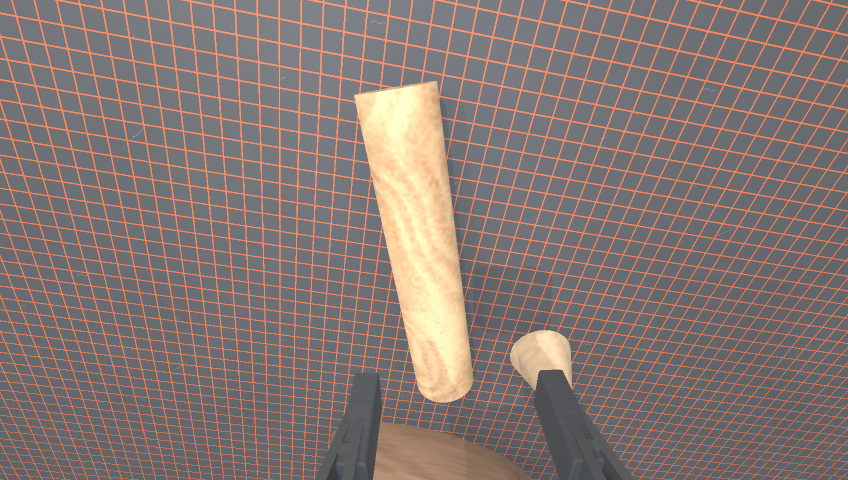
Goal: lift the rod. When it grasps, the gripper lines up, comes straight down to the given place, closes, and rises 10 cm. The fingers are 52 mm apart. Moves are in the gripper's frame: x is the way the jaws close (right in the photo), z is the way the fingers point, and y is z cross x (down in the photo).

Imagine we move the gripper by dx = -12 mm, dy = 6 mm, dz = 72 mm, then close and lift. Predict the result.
The fingers miss it, and close on air.

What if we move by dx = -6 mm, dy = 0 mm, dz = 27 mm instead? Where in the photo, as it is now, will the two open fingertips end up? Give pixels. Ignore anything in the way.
[374, 335] and [502, 333]

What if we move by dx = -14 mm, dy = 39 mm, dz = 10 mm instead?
[357, 438] and [483, 436]

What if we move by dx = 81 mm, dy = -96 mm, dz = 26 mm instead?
[650, 67] and [834, 63]

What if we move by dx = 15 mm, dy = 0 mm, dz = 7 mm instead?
[425, 372] and [572, 370]

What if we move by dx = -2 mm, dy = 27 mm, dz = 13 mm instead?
[382, 411] and [512, 408]

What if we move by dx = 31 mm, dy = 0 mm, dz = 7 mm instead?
[470, 372] and [618, 370]
